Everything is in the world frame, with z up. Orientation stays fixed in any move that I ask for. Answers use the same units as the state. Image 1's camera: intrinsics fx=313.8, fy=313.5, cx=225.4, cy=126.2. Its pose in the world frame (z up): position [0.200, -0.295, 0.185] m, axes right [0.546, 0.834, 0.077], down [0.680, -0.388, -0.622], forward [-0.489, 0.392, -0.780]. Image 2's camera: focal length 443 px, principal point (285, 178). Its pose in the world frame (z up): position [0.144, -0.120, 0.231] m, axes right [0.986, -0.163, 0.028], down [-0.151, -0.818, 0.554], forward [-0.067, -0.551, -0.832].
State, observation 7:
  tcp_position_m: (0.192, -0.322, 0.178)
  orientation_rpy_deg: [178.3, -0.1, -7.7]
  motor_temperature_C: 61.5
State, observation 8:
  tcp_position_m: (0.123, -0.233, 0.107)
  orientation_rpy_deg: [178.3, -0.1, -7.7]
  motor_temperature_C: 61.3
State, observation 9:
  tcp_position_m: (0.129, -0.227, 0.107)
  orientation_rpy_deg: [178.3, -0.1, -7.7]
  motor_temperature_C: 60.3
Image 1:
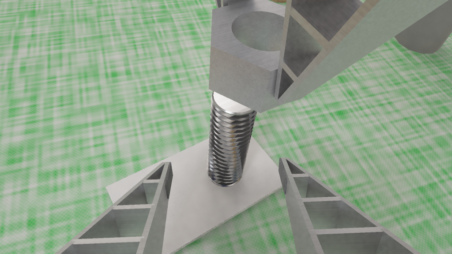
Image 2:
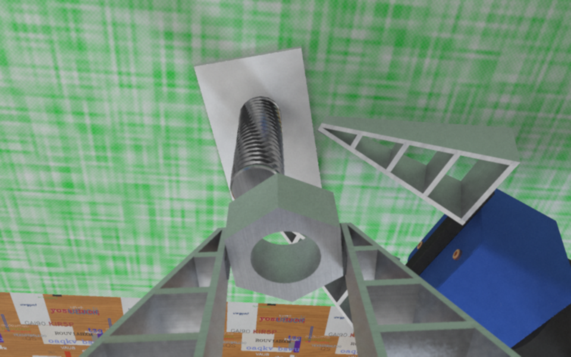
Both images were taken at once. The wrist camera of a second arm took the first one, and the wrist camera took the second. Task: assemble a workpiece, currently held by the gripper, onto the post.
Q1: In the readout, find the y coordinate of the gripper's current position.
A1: -0.227 m
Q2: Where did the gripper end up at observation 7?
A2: (0.192, -0.322, 0.178)
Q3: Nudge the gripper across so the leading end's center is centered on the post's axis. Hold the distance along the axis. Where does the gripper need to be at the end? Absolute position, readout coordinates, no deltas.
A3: (0.118, -0.227, 0.107)
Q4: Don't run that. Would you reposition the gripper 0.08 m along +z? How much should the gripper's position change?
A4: (0.000, 0.000, 0.080)
